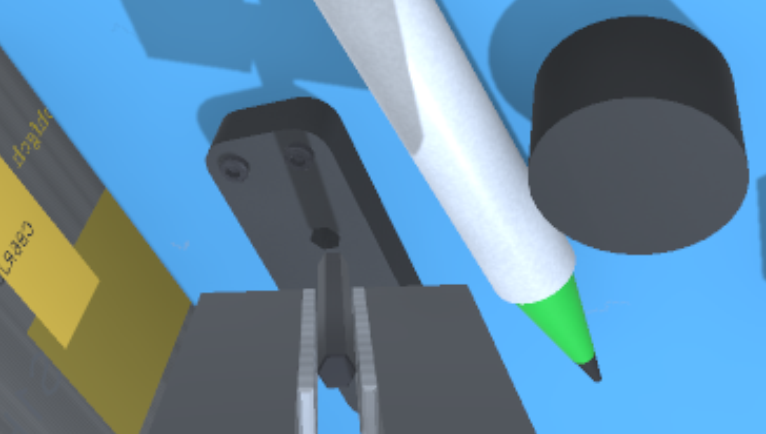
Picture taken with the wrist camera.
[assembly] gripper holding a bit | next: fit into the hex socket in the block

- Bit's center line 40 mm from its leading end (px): (336, 351)
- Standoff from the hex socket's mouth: 6 mm
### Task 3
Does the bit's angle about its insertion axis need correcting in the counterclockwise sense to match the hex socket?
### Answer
Yes.
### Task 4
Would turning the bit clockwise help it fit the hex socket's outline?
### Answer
No.
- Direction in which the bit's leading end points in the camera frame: [0.02, -0.14, 0.99]
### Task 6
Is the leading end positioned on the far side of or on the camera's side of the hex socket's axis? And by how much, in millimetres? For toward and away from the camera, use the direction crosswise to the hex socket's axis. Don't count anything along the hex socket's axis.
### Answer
Camera's side, 1 mm
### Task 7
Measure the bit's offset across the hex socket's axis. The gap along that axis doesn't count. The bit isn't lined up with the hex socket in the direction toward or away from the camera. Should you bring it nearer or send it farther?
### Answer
Farther
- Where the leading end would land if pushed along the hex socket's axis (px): (339, 238)
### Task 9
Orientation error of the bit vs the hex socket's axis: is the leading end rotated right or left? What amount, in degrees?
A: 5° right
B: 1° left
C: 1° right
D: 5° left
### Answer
D
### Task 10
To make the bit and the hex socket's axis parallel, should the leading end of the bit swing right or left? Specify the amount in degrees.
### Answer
Right, 5°
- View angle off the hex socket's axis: 47°
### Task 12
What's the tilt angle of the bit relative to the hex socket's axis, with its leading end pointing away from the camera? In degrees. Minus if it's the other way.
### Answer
33
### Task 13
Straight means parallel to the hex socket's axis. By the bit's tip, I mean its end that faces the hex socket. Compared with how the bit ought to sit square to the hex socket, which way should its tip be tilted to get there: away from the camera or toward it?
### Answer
Toward it
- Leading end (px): (332, 264)
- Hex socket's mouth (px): (325, 238)
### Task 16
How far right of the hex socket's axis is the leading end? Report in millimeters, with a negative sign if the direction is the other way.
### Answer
3
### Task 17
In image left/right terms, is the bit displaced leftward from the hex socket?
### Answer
No
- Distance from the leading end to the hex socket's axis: 3 mm
